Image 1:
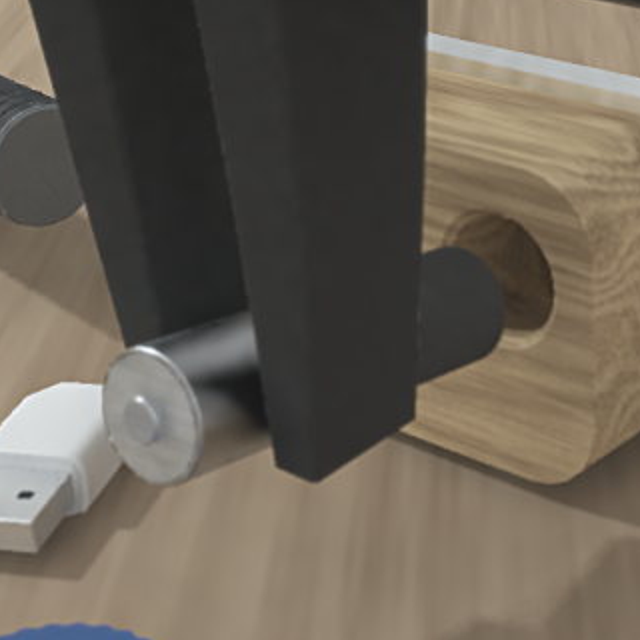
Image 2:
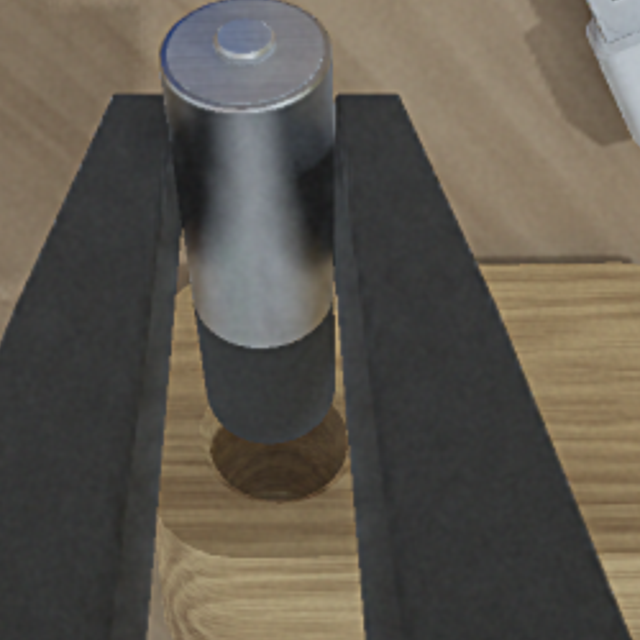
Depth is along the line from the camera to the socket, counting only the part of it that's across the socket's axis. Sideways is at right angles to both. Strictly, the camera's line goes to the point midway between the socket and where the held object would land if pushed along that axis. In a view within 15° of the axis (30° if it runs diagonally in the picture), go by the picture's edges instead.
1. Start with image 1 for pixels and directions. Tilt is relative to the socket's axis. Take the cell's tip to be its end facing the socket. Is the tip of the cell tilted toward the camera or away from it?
away
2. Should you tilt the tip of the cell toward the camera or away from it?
toward
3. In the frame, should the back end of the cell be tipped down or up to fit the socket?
down
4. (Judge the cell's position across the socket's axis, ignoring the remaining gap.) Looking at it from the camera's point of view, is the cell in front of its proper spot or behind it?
front
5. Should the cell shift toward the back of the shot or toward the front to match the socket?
Toward the back
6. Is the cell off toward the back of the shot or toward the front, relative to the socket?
Toward the front
